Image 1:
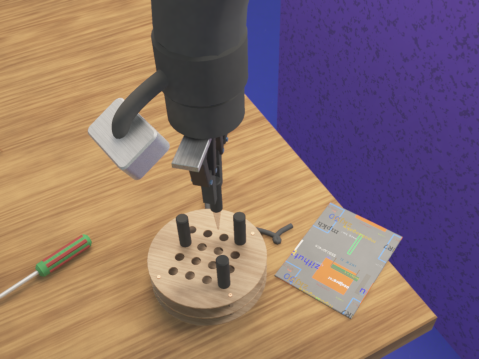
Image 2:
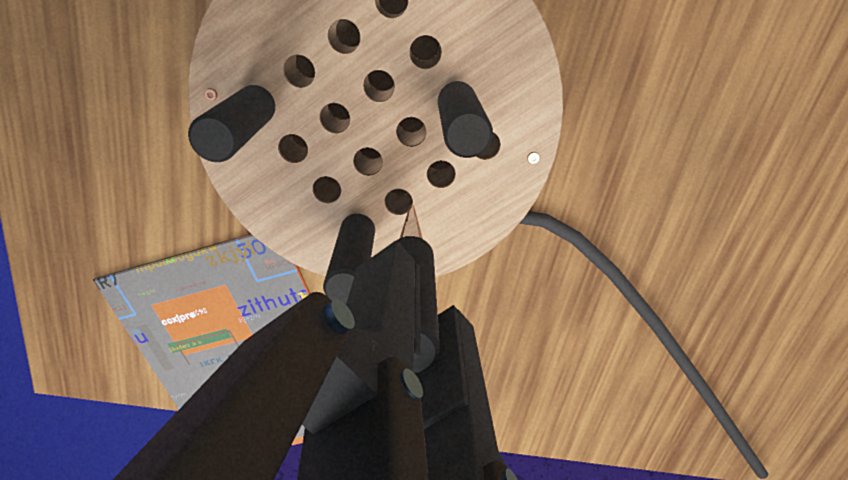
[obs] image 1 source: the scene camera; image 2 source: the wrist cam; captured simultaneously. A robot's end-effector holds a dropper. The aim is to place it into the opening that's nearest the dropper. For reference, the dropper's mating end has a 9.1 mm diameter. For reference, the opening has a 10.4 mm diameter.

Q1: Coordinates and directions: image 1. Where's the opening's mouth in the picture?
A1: x=223, y=237
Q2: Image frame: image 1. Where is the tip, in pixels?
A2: x=218, y=229
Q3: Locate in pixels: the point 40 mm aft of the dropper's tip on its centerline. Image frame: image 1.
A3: x=216, y=205
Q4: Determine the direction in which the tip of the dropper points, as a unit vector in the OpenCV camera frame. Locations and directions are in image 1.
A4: [0.02, 0.67, 0.74]
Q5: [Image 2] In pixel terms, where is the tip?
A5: x=411, y=207
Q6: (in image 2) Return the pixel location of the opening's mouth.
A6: x=398, y=201
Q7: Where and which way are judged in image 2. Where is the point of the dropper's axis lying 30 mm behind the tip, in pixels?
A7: x=411, y=247
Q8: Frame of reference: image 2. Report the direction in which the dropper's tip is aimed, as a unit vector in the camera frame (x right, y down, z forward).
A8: [0.00, -0.45, 0.89]
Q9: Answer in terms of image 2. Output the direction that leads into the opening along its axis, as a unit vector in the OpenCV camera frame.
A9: [0.00, -0.45, 0.89]
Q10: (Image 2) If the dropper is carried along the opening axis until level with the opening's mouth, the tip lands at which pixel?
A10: x=412, y=193
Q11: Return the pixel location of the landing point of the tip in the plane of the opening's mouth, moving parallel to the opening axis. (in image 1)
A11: x=218, y=236
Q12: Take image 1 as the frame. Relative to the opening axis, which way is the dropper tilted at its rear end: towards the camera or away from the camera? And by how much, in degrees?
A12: 0°
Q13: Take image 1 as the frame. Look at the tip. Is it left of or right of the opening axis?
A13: Left
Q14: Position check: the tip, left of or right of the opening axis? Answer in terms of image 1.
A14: Left
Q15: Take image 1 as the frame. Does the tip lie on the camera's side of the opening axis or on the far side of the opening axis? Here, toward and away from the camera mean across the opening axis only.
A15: Far side
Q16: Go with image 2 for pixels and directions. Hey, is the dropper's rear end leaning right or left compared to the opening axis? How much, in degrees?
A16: 0°
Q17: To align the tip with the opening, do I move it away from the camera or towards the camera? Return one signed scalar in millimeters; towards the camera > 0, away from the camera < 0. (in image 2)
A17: -3.4
